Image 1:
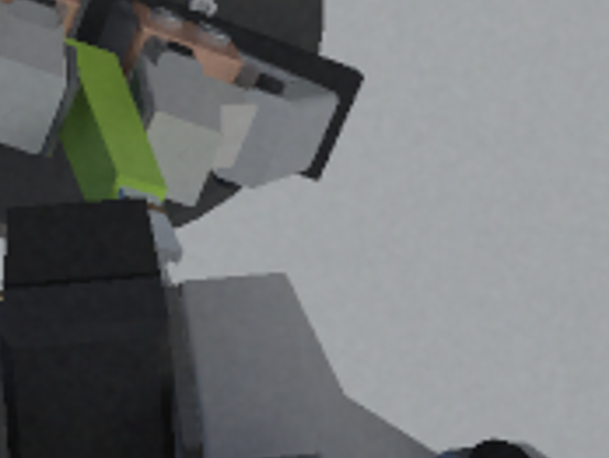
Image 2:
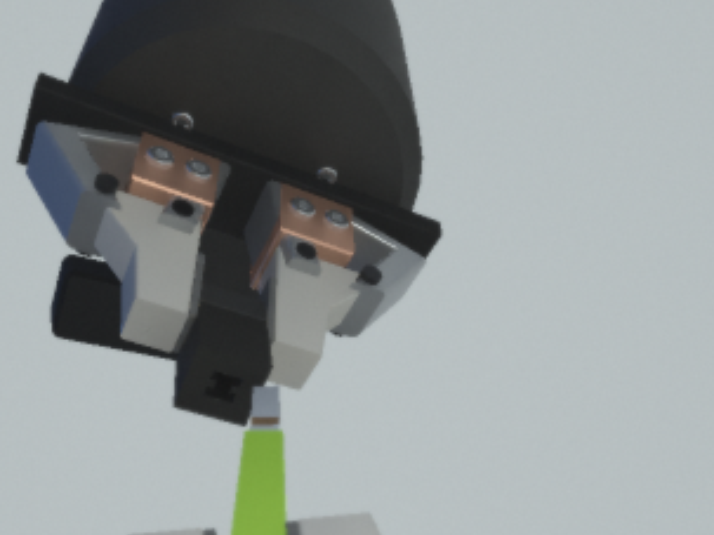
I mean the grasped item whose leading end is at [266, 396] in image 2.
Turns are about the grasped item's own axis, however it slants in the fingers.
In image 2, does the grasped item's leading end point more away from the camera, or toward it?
Away
